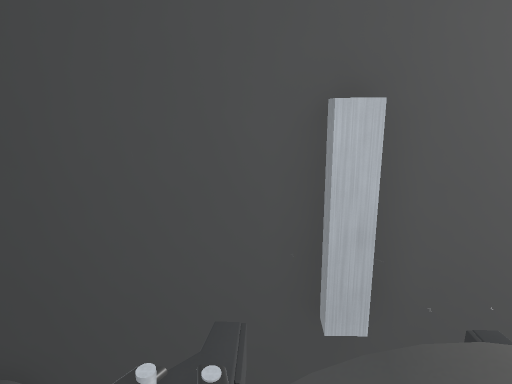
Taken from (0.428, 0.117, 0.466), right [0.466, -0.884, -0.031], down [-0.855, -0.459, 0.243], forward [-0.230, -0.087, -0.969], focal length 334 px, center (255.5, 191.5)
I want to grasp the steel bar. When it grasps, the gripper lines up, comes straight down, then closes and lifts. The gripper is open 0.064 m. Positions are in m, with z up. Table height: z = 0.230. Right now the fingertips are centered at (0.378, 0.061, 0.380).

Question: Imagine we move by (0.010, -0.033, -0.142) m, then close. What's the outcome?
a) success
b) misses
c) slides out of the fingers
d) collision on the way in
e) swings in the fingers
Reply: a
